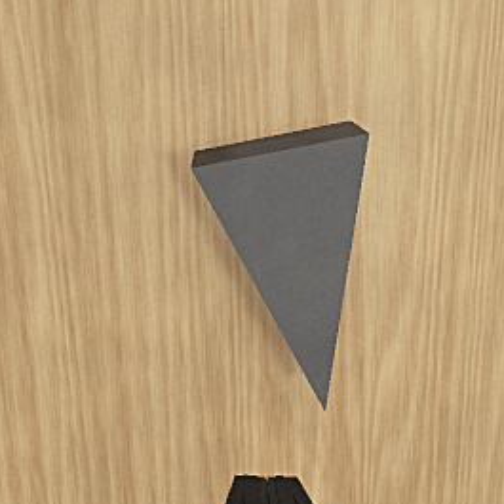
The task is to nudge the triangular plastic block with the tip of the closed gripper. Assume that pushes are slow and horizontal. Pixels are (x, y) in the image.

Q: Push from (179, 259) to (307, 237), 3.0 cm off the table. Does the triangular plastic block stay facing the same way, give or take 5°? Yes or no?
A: Yes
